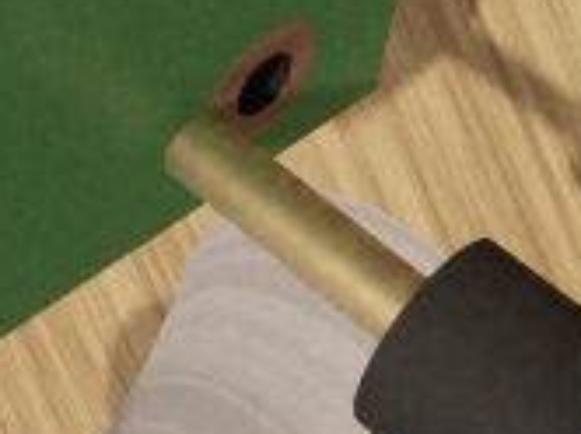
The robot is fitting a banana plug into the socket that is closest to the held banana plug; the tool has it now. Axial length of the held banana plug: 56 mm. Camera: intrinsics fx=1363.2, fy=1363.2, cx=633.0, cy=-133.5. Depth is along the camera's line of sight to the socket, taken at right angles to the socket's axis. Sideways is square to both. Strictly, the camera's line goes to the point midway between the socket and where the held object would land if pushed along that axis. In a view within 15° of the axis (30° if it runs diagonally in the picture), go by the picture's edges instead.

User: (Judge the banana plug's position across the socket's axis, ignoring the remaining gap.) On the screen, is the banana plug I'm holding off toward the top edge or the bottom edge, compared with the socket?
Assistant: bottom

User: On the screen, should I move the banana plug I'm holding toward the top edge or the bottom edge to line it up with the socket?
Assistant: top

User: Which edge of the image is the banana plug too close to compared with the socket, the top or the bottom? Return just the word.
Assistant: bottom

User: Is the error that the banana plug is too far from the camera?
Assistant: No

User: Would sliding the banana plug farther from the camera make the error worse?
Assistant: No

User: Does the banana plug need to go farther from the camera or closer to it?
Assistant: Farther from the camera, by 3.5 mm.
